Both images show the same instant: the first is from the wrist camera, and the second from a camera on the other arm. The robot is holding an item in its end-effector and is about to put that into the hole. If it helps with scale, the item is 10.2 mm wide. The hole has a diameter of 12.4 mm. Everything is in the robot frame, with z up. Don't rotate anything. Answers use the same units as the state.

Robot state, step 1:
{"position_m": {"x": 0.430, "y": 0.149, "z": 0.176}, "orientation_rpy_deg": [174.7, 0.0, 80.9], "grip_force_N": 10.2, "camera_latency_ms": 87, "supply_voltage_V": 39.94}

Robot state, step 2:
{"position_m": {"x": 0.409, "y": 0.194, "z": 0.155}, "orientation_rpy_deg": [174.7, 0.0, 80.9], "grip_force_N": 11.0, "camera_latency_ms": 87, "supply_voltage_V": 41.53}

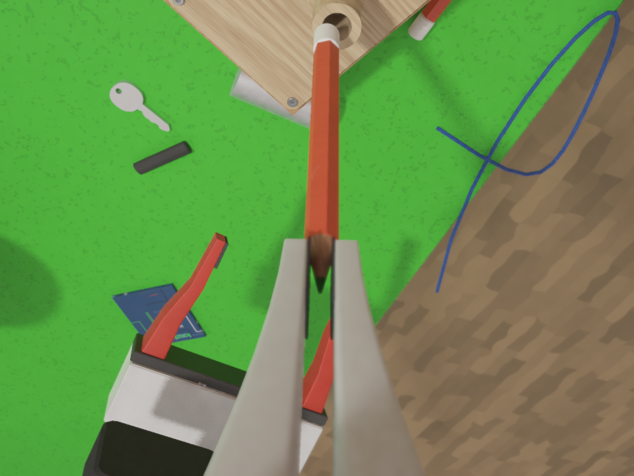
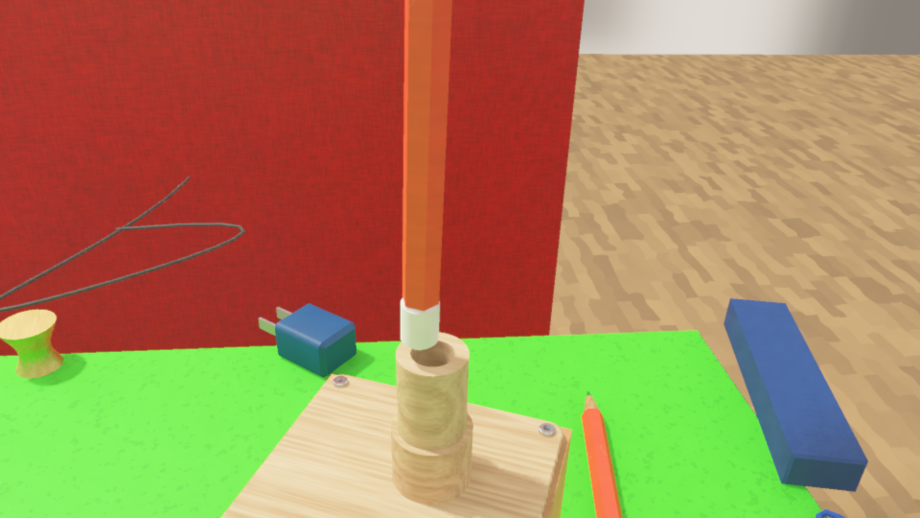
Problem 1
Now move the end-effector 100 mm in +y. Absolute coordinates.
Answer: {"x": 0.409, "y": 0.294, "z": 0.155}
